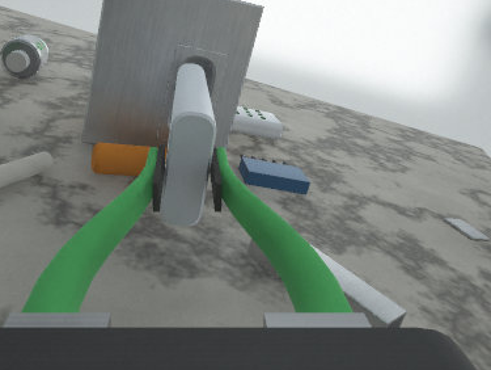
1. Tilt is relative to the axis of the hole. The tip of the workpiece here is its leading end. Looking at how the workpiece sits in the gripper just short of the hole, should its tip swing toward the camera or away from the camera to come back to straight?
Its tip should swing 3° toward the camera.
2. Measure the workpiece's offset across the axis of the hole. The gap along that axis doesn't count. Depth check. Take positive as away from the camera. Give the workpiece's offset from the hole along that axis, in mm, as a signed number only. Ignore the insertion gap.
-1.9
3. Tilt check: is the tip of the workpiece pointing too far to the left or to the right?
right
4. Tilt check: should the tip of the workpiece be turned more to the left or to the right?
left
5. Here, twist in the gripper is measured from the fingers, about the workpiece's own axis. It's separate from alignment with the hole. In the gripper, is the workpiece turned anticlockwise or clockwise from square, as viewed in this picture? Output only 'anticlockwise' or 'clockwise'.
clockwise
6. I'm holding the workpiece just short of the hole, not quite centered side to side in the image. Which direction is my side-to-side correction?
Rightward.
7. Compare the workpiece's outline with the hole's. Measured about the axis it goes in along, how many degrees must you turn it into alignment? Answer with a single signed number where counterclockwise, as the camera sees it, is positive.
-4 degrees
